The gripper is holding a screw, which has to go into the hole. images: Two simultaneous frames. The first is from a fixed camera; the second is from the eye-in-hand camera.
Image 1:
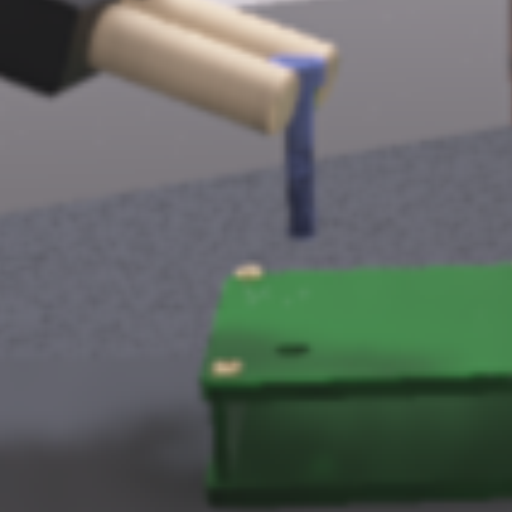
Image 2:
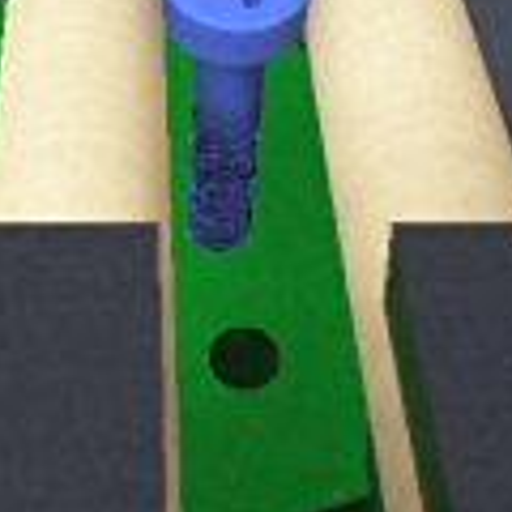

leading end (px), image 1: (302, 236)
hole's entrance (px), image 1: (293, 349)
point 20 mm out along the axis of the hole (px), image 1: (288, 252)
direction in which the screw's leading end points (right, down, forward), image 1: [0.01, 0.96, 0.29]
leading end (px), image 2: (218, 227)
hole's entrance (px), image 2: (244, 358)
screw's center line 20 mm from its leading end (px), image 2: (228, 95)
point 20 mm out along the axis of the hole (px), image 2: (252, 257)
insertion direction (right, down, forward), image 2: [0.02, 0.62, 0.78]
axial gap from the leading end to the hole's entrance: 22.5 mm
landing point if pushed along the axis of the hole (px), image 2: (212, 342)
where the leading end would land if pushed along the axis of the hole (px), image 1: (307, 345)
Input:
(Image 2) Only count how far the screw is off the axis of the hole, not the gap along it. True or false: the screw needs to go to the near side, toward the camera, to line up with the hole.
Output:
True
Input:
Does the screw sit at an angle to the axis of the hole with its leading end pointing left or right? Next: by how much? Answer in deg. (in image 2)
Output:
0.8 degrees left
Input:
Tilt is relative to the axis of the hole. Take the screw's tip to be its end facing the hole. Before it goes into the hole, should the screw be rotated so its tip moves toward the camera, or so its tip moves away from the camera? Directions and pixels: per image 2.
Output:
It should be rotated so its tip moves away from the camera.
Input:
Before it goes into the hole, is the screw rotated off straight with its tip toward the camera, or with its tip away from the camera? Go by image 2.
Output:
It's rotated with its tip toward the camera.
